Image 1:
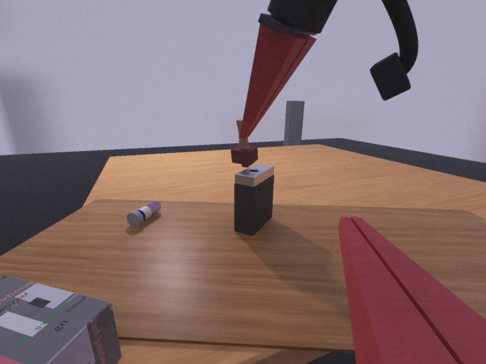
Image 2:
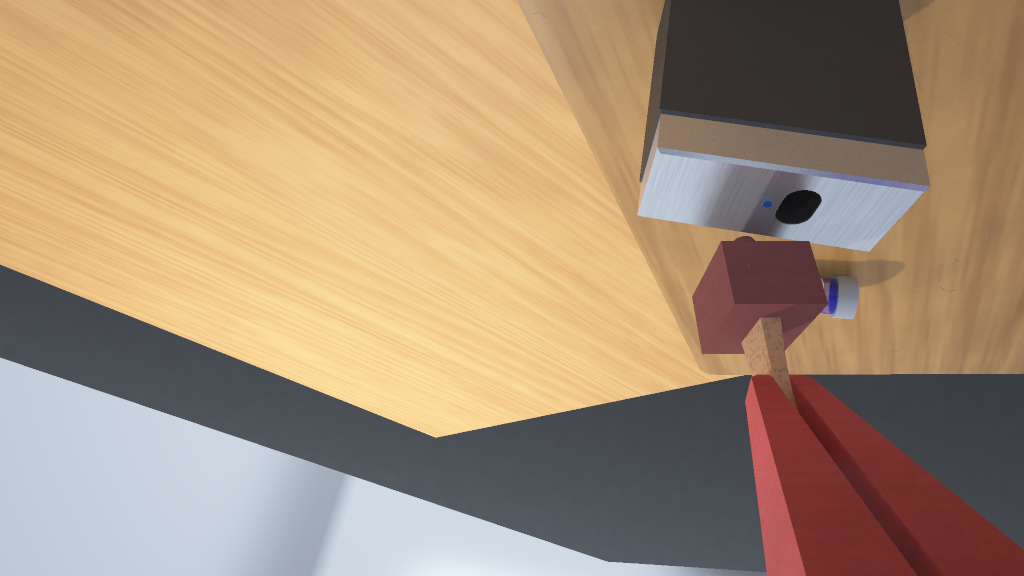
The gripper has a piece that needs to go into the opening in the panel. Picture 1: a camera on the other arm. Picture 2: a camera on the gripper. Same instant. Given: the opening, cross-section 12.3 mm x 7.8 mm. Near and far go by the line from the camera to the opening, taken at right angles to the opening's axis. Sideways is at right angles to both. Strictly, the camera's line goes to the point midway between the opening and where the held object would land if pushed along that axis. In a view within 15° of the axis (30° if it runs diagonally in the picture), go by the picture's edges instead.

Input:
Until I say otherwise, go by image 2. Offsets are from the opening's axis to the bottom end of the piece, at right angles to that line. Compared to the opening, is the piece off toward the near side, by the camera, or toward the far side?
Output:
Toward the far side, 11.9 mm.
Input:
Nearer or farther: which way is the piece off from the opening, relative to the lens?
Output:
Farther
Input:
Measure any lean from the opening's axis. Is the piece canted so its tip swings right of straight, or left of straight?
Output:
Left
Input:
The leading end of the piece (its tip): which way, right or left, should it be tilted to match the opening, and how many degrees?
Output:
Right, 10.7°
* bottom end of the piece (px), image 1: (245, 166)
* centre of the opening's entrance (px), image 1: (253, 170)
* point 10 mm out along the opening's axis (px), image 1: (254, 162)
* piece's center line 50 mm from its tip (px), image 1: (242, 127)
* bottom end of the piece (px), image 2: (740, 245)
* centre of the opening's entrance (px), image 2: (797, 207)
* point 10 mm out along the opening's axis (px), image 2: (799, 243)
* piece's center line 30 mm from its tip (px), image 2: (765, 354)
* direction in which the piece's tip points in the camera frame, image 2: [0.00, -0.86, 0.51]
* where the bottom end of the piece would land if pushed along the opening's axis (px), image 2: (740, 240)
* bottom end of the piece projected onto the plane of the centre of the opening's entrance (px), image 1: (245, 167)
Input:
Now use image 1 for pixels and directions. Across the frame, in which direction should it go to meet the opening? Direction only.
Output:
right
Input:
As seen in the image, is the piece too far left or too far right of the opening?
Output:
Too far left
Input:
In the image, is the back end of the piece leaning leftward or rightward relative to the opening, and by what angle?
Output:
Leftward, 4.8°
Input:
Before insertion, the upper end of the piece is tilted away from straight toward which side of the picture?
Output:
Left
